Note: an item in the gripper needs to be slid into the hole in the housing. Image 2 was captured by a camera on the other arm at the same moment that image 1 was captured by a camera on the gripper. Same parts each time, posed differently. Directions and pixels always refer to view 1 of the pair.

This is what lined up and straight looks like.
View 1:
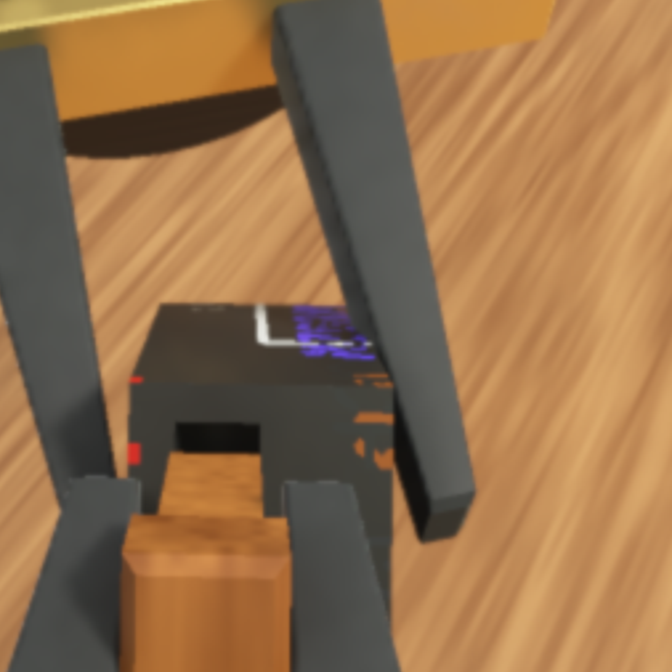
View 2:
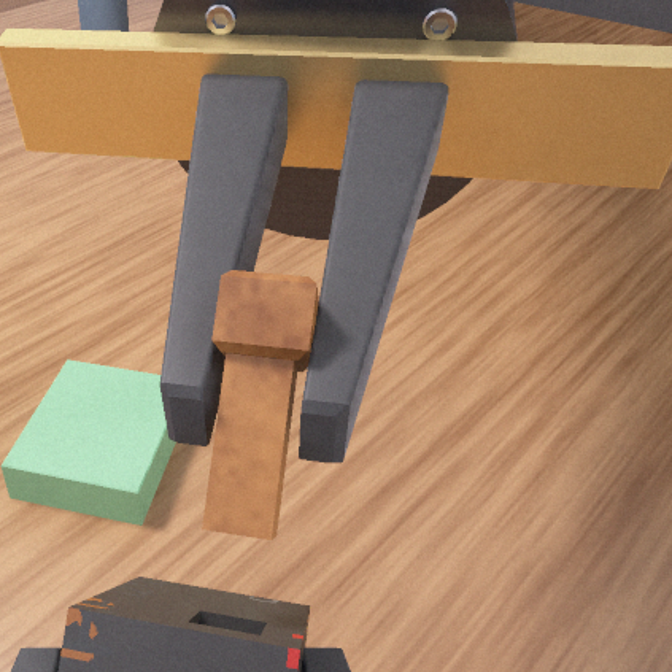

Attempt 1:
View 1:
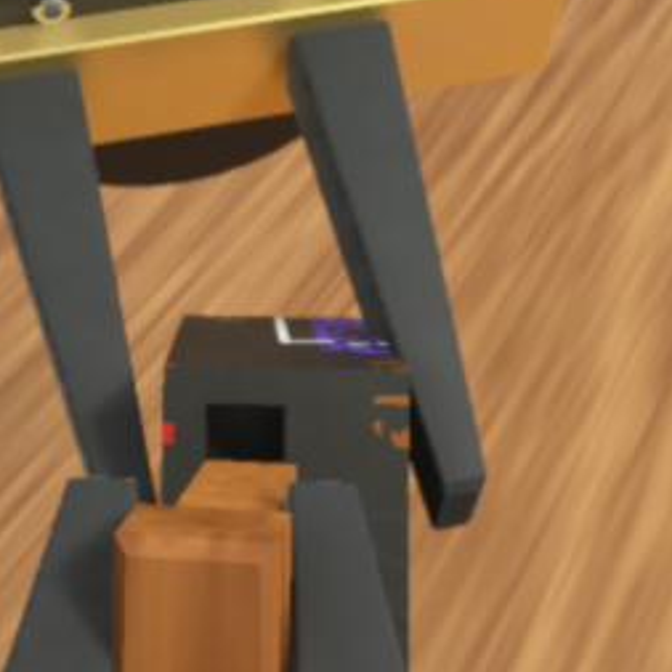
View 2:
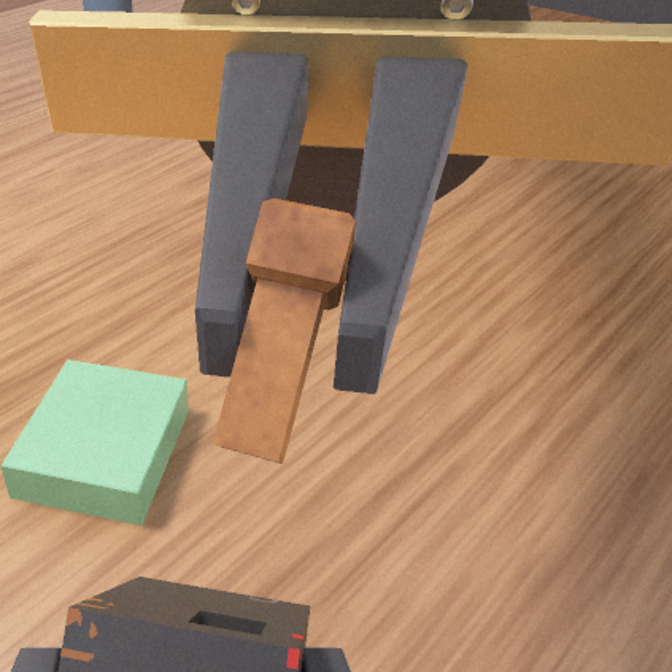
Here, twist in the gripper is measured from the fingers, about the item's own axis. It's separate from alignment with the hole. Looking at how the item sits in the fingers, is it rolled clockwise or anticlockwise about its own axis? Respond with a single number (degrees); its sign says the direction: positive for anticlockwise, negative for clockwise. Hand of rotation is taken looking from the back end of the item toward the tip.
0

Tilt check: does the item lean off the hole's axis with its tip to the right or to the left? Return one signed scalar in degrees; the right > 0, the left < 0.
8
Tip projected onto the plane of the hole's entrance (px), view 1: [249, 458]

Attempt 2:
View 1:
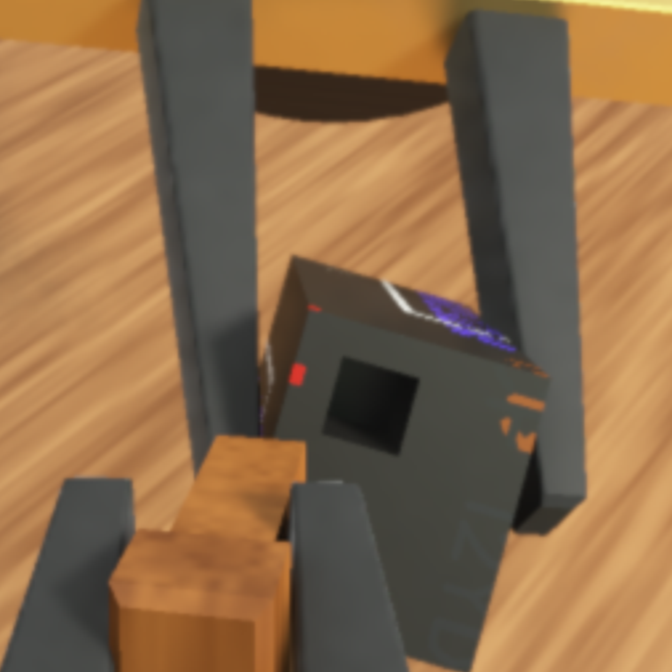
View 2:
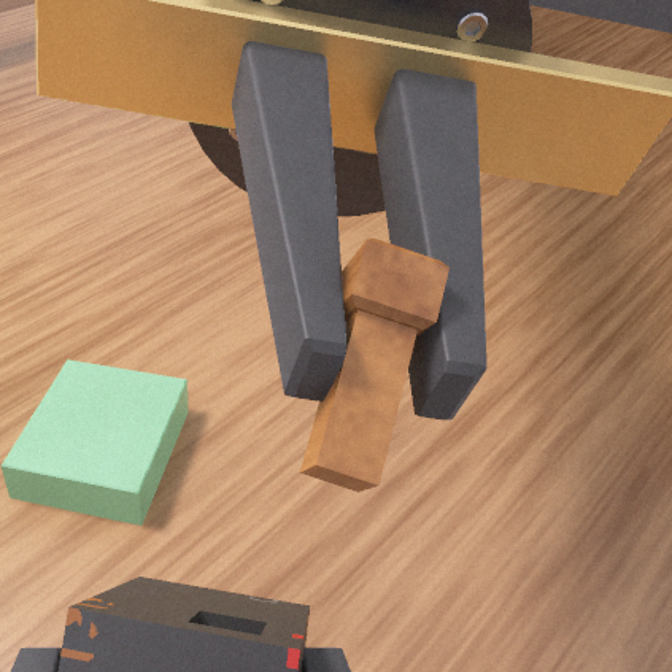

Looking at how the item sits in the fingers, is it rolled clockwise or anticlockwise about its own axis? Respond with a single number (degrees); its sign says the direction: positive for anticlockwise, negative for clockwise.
1

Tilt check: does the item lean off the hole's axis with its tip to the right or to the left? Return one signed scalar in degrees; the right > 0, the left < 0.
10
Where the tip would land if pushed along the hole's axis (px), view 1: [258, 429]

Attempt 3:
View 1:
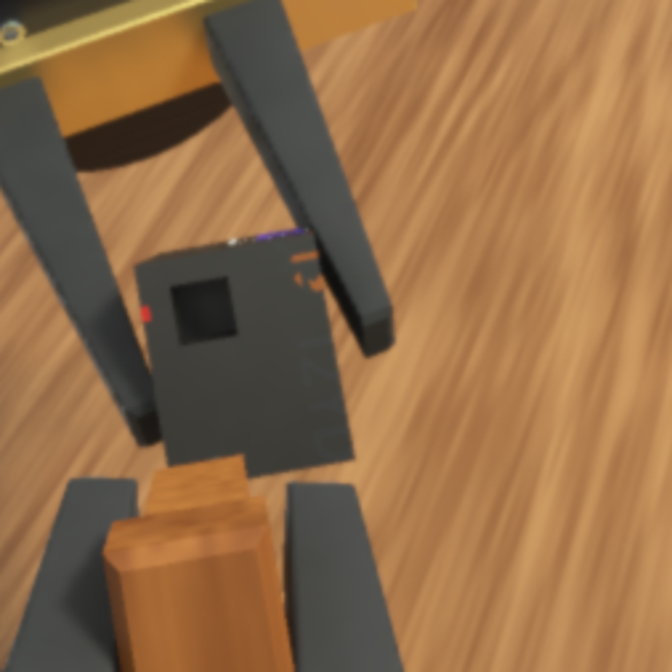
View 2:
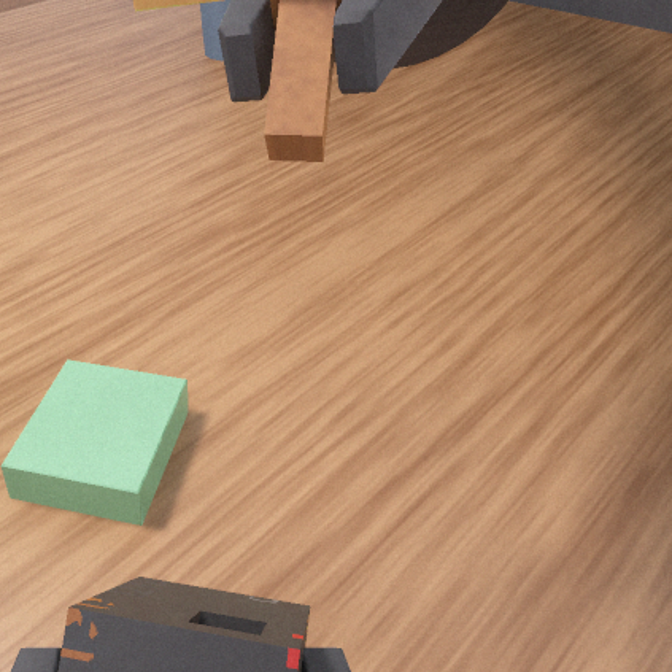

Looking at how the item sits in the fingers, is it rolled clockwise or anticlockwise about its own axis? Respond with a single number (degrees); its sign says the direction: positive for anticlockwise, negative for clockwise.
11

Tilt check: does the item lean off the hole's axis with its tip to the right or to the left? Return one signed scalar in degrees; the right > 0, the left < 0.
-2
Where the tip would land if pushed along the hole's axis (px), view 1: [226, 399]

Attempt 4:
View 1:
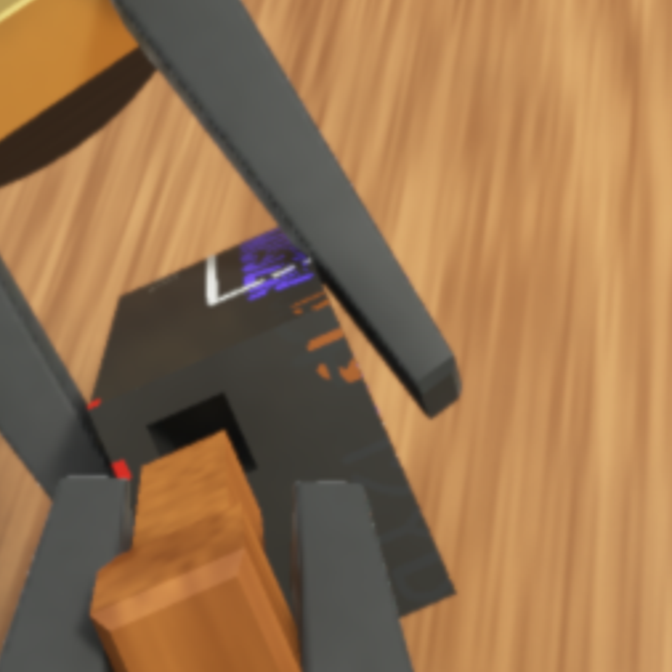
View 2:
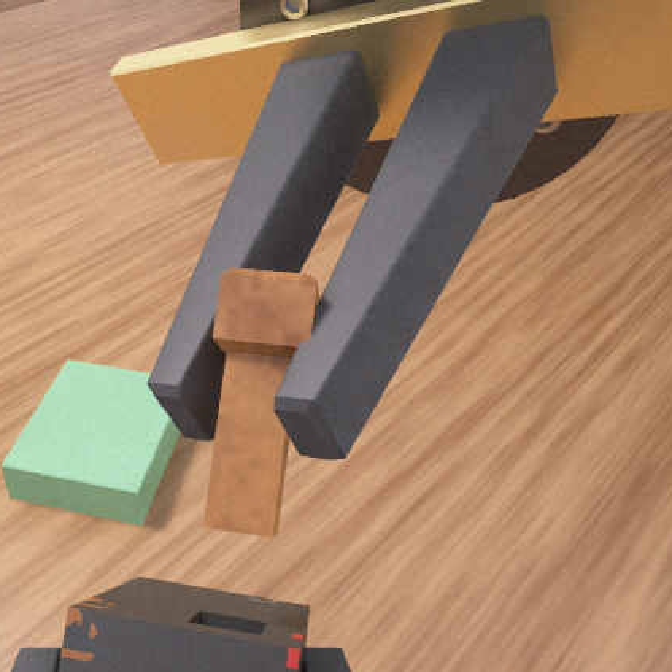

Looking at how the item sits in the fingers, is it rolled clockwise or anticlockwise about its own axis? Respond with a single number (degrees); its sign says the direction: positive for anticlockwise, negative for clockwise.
24

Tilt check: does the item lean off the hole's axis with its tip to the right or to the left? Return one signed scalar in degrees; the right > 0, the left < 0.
0
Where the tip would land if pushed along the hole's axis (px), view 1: [201, 447]

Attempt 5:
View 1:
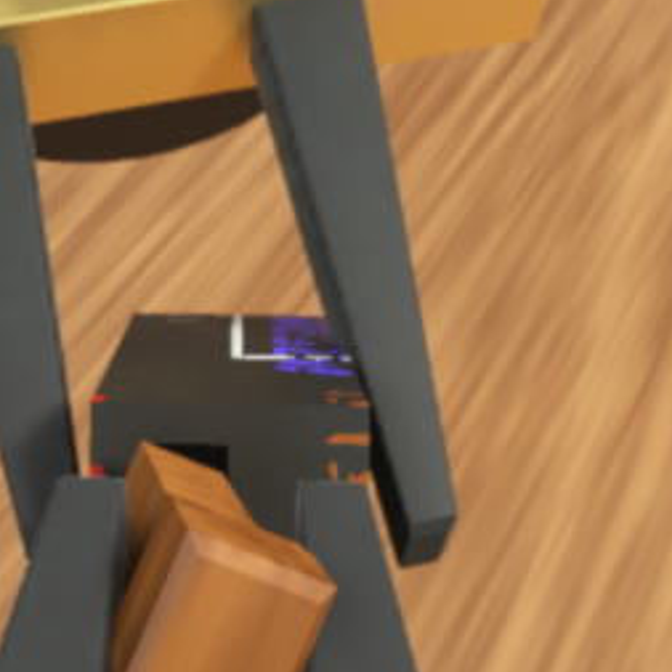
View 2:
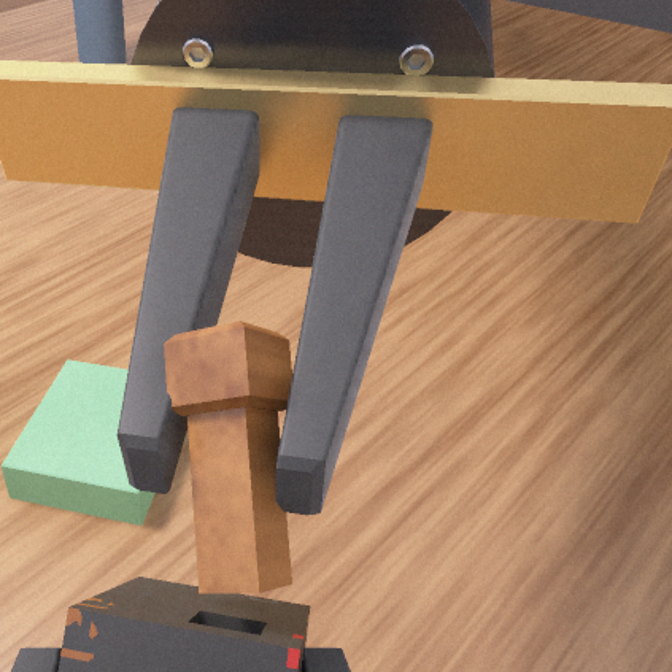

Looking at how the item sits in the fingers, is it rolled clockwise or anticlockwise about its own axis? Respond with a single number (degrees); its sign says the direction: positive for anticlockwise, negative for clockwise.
-24

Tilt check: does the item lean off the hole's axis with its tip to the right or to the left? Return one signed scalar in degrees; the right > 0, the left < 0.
-12
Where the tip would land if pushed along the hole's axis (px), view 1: [166, 485]
